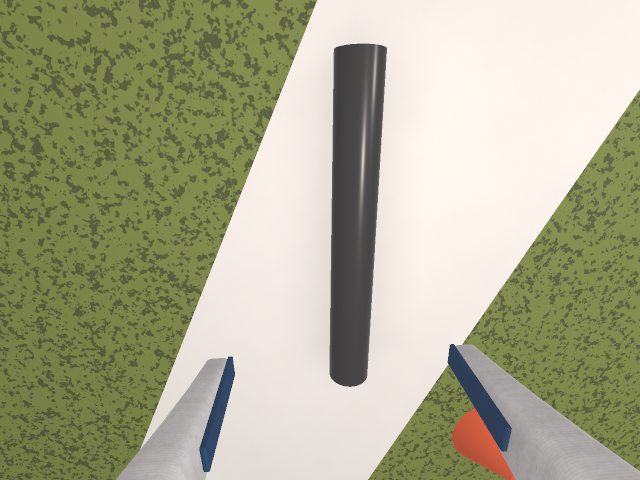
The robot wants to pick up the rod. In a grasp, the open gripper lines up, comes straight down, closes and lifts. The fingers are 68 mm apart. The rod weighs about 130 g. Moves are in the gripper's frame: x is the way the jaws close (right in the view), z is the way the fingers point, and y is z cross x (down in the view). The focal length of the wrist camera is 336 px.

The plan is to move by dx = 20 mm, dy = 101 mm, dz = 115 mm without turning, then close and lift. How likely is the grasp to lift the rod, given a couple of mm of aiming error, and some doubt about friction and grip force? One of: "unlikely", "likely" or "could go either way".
could go either way

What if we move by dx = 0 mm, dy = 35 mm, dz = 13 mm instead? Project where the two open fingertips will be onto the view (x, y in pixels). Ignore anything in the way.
(250, 417) and (425, 406)

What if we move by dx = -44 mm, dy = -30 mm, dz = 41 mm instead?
(131, 238) and (305, 231)
